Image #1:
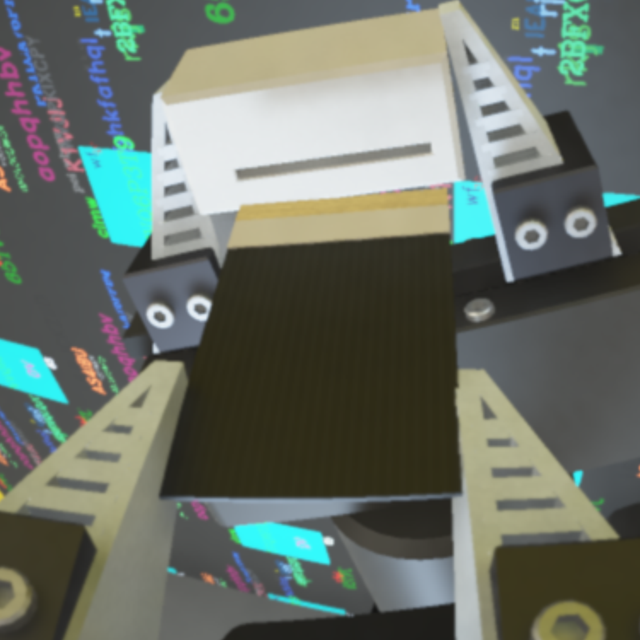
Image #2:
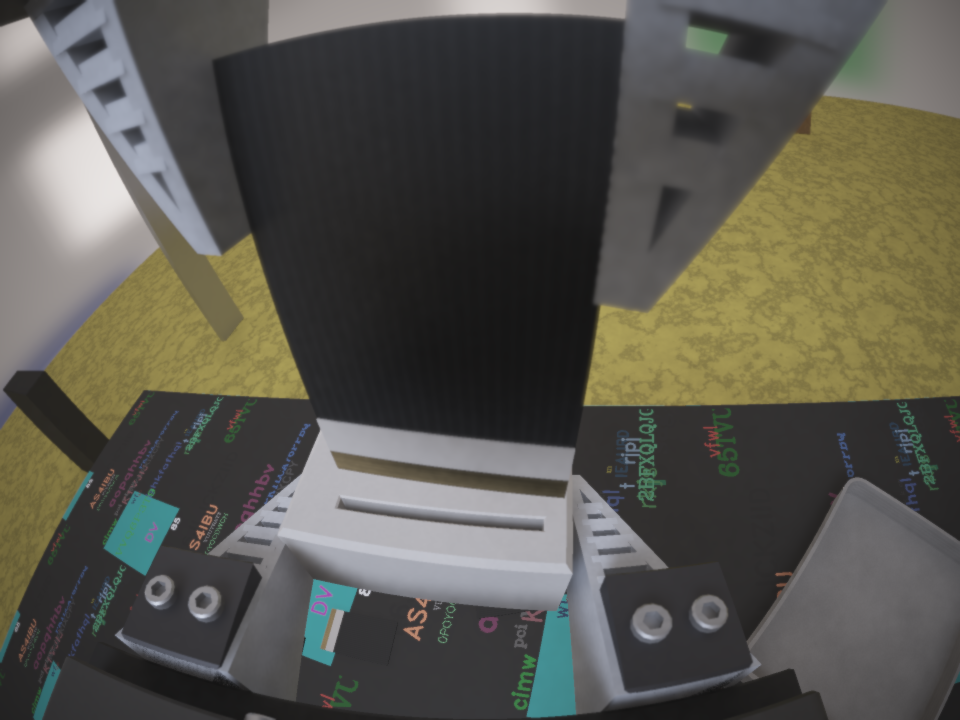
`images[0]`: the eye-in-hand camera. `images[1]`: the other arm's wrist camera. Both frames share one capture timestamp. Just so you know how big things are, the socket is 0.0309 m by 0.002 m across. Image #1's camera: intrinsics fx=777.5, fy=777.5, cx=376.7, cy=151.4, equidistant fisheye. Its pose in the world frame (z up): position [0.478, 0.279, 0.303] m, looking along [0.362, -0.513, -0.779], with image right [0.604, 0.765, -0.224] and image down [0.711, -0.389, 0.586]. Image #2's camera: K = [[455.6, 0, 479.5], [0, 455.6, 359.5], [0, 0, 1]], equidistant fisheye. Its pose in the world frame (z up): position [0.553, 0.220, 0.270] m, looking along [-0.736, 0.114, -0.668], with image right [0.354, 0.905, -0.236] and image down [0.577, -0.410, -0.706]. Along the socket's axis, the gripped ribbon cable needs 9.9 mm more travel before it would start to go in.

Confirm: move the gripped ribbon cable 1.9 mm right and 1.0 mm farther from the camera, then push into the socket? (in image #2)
No. That move goes the wrong way. Roll the gripped ribbon cable 2.9° counterclockwise, as seen from its back end. Shift the gripped ribbon cable 1.9 mm left and 1.0 mm farther from the camera. Then guide it straight in.

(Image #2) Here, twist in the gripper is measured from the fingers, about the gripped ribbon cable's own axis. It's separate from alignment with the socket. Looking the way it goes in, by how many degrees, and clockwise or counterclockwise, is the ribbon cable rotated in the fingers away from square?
It's rotated 7.2° counterclockwise away from square.
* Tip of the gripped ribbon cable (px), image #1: (342, 199)
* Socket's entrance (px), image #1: (331, 162)
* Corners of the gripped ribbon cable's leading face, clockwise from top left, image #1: (242, 204), (445, 188), (445, 193), (243, 209)
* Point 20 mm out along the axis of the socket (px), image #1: (320, 242)
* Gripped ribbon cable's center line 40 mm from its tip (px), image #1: (313, 422)
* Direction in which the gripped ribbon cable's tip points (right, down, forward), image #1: [0.04, -0.52, 0.85]
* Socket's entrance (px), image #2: (437, 515)
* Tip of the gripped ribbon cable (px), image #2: (446, 482)
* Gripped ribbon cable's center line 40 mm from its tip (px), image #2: (402, 155)
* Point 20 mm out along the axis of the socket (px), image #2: (421, 427)
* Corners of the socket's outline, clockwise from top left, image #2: (340, 496), (544, 518), (543, 530), (336, 507)
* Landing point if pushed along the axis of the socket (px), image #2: (451, 519)
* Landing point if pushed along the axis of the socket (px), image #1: (346, 162)

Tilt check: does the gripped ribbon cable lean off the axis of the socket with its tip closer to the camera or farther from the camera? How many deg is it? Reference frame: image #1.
Closer, 0.3°
